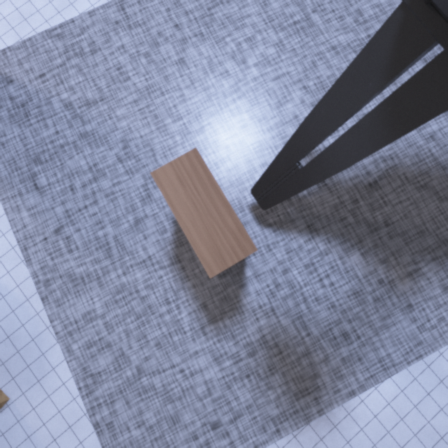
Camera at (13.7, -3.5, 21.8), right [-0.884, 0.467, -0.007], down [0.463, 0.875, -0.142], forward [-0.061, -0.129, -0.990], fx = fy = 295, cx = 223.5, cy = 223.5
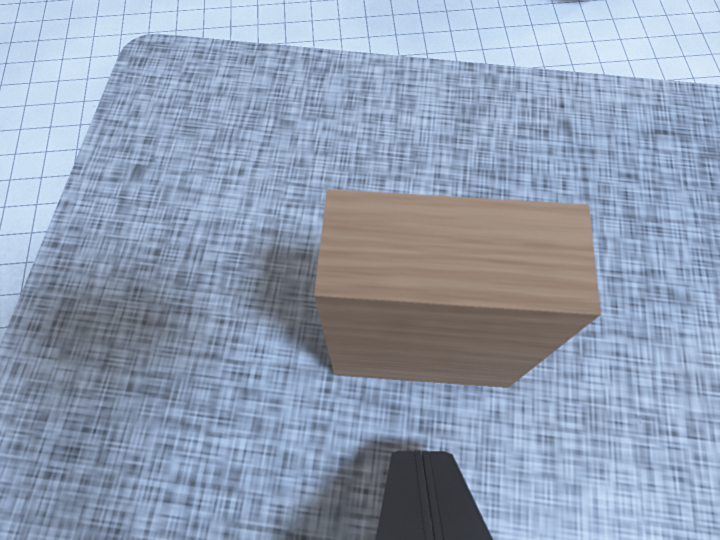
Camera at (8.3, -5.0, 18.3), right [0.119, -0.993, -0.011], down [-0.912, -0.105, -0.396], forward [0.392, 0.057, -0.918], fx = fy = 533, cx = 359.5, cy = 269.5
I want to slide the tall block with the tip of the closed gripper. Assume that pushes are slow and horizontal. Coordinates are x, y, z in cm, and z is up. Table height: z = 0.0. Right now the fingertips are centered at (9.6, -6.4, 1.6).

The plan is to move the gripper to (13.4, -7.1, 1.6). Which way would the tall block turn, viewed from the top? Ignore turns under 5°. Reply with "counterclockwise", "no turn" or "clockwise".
counterclockwise
